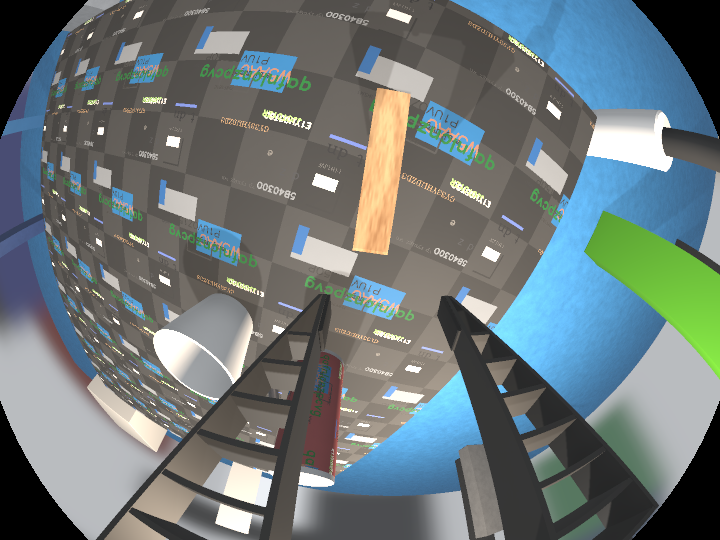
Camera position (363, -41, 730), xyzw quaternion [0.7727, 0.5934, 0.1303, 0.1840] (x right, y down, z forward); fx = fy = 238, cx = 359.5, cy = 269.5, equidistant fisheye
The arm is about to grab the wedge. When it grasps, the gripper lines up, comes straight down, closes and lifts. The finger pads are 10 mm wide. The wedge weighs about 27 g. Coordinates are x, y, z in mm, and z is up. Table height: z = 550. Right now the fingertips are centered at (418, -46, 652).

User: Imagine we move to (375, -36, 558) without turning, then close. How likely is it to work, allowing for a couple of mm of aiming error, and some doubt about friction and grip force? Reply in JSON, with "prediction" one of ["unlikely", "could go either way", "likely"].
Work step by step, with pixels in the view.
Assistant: Open fingertips: (344, 175) and (406, 177)
Their height above the table: 8 mm
Way in: clear.
The fingers overlap it by 11 mm from their tips.
Width at the pads: 24 mm
Once gripped, the pads press on it about 5° from head-on.
Weight: about 27 g
Center of mass: (378, 187), 8 mm horizontally from the middle of where it's gripped
The pads can hold that.
Answer: {"prediction": "likely"}
